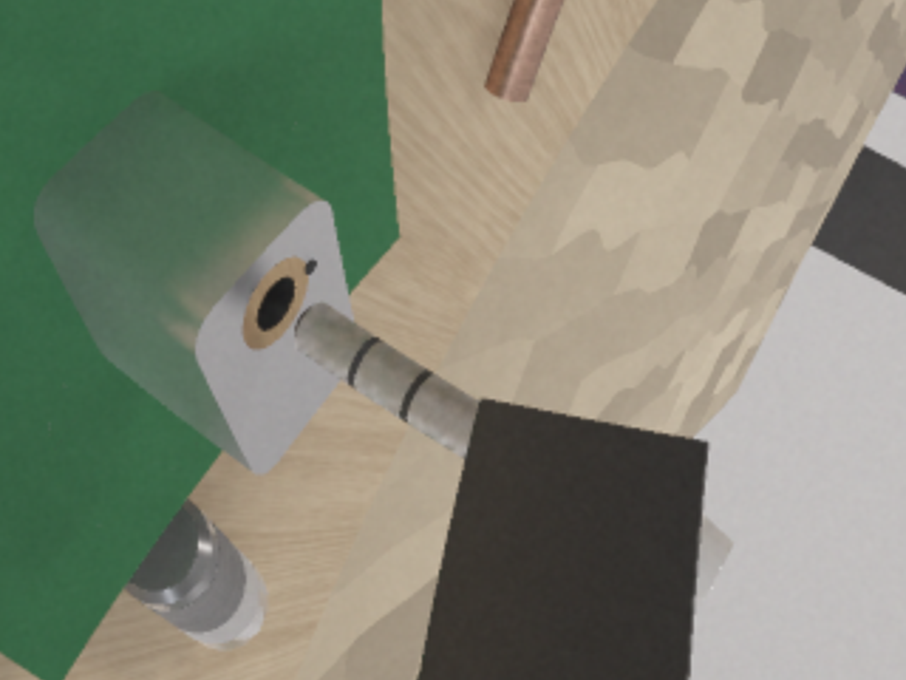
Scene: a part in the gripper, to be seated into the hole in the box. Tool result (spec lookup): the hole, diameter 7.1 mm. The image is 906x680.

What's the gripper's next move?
It's lined up and straight, so guide it straight in.
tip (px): (305, 322)
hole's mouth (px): (276, 303)
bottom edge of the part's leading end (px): (296, 339)
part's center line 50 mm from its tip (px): (675, 548)
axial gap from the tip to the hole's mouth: 4.6 mm
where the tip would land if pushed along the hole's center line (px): (277, 303)
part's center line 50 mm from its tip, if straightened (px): (676, 546)
